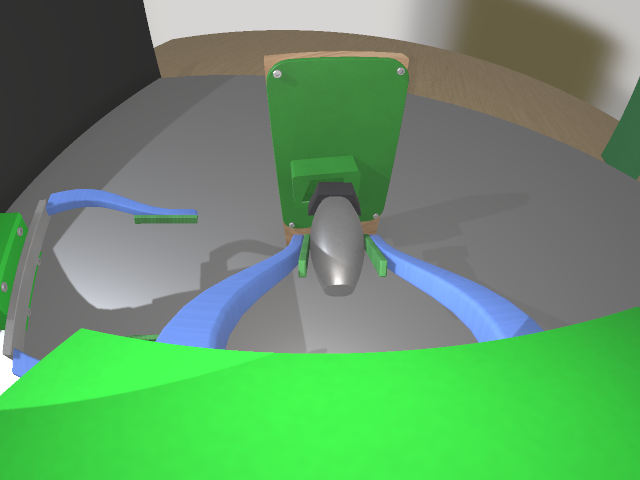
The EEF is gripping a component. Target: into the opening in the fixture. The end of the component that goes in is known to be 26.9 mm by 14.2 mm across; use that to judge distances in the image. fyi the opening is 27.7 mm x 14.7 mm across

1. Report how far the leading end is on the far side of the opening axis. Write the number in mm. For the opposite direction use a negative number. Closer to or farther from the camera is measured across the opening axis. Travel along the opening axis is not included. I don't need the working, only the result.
-7

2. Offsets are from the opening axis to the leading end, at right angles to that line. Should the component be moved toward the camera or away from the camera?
away from the camera

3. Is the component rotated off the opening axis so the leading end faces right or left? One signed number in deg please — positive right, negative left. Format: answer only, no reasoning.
8.3

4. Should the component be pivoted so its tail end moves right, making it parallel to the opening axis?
Yes
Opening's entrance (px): (326, 190)
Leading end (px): (334, 192)
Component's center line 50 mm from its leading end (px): (338, 278)
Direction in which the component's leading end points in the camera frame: [0.00, -0.79, 0.62]
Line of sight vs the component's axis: 42.7°
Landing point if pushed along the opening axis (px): (331, 179)
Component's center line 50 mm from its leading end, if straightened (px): (356, 276)
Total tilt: 8.5°
